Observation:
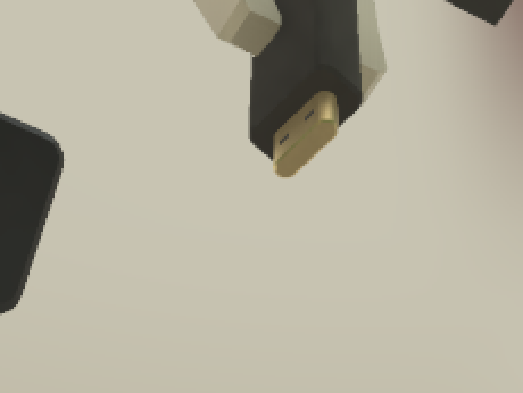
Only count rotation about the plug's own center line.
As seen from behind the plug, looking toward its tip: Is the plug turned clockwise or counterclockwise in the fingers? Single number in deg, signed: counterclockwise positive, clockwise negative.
11
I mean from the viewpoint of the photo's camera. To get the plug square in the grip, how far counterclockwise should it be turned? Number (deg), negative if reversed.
11
